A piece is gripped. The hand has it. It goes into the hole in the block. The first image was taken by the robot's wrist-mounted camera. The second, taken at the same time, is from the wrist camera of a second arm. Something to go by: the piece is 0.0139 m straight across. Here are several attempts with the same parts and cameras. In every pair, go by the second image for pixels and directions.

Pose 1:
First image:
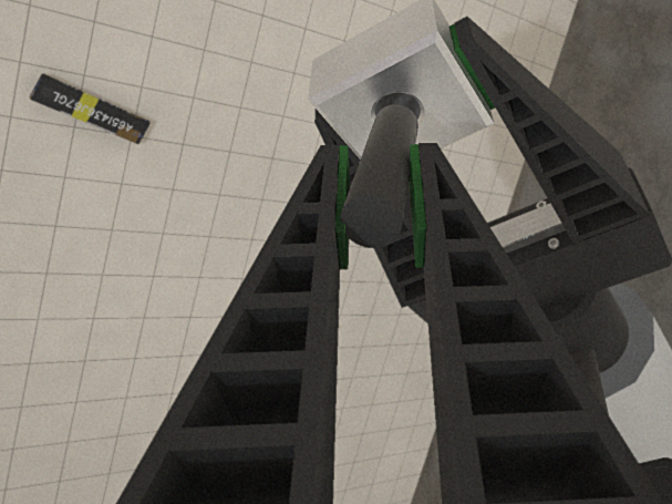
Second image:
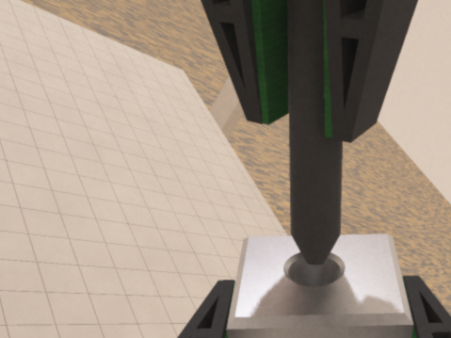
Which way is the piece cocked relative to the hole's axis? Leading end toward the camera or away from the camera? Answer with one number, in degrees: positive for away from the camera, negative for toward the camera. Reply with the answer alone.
-18.1
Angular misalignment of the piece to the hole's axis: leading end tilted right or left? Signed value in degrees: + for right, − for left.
-1.9

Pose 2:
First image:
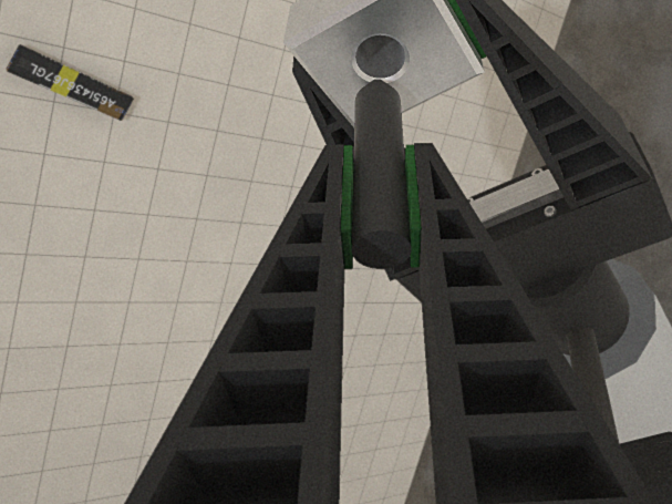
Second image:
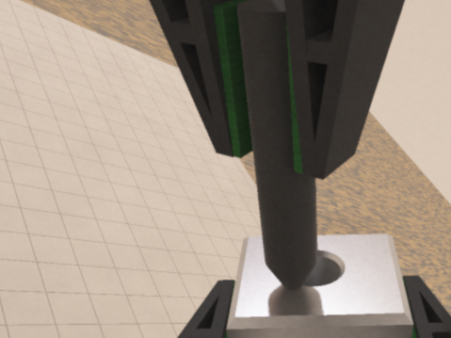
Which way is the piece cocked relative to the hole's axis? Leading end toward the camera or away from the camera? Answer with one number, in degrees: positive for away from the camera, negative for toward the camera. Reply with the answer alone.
0.0
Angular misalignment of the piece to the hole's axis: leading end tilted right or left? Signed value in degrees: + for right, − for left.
0.0

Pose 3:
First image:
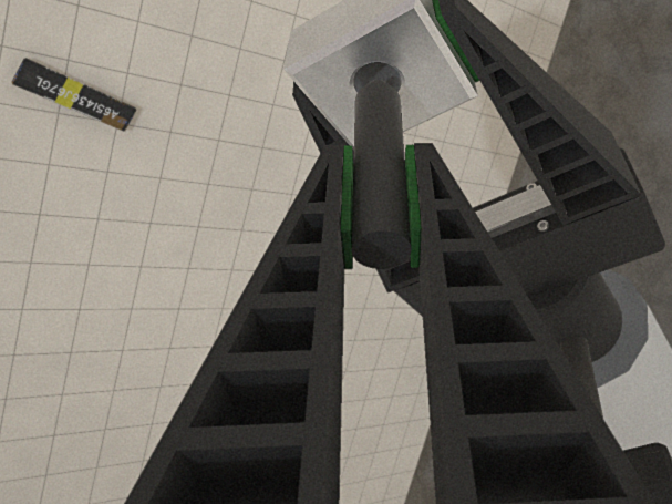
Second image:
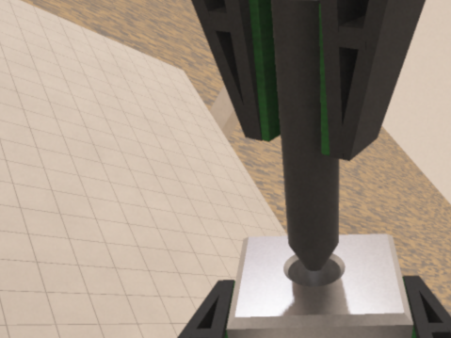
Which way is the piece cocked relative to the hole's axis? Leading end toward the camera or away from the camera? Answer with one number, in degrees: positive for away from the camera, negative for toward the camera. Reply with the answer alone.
0.0
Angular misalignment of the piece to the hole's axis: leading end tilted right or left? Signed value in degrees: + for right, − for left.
0.0

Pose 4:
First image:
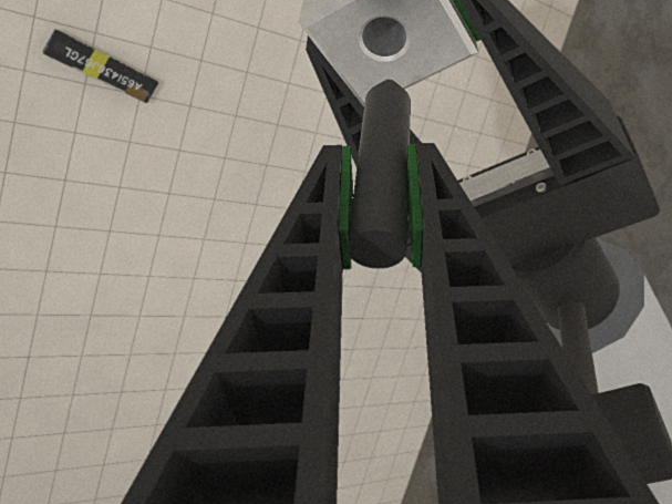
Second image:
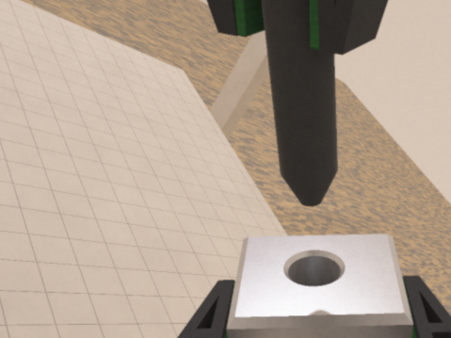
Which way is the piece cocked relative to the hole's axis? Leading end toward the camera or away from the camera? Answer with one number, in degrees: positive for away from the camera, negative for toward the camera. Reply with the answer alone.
-1.2
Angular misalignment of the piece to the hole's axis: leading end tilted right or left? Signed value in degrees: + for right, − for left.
1.9

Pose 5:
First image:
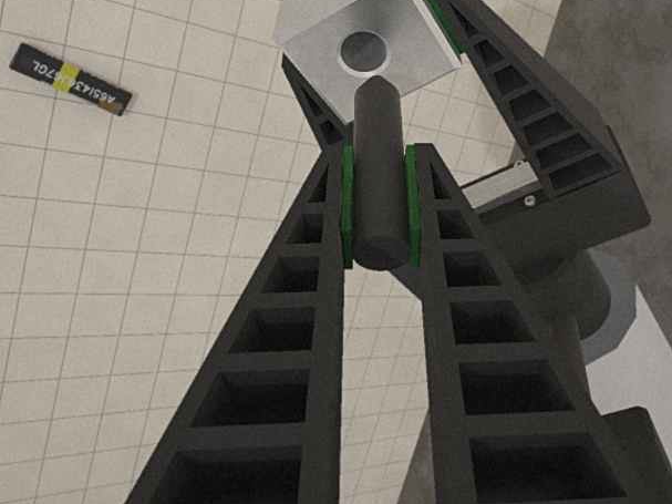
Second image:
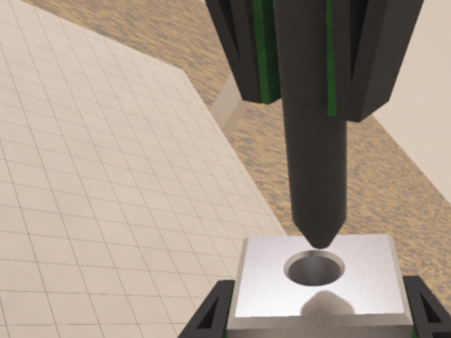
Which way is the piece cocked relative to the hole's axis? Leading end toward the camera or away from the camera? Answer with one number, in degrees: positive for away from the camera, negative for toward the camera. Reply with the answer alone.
2.2
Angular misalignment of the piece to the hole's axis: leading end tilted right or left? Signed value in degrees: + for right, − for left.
1.1
